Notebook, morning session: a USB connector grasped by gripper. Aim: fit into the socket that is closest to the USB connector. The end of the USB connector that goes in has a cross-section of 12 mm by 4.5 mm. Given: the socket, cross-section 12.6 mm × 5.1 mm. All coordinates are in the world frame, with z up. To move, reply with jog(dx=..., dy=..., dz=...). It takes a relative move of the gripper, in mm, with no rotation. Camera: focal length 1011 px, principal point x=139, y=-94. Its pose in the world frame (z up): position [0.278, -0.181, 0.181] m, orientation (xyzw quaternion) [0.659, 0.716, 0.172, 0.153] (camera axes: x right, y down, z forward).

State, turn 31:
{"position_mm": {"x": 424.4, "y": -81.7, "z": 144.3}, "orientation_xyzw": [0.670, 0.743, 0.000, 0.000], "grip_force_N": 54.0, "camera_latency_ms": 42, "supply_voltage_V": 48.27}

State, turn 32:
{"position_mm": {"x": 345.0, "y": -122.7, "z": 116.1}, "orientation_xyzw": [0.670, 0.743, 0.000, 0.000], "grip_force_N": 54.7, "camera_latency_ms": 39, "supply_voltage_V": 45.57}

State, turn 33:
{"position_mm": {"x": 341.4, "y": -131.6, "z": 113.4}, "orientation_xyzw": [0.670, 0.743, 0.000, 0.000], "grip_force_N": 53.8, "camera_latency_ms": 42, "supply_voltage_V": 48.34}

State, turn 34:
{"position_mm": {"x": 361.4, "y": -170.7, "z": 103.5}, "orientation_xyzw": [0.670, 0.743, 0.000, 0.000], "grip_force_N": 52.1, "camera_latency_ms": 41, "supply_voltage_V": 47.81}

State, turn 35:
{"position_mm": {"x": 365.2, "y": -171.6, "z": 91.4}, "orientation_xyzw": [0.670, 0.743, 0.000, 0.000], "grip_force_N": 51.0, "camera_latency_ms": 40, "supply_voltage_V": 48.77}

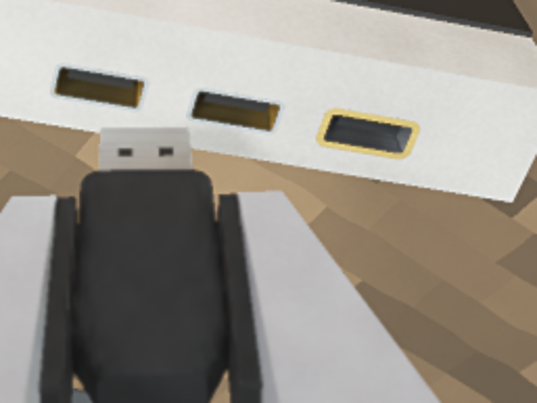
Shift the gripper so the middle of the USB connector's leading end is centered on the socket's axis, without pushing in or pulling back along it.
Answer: jog(dx=-0.1, dy=-6.5, dz=0.0)
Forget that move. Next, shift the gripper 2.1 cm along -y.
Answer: jog(dx=0.0, dy=-21.0, dz=0.0)
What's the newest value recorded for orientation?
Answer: [0.670, 0.743, 0.000, 0.000]
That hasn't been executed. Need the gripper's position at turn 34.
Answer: {"x": 361.4, "y": -170.7, "z": 103.5}
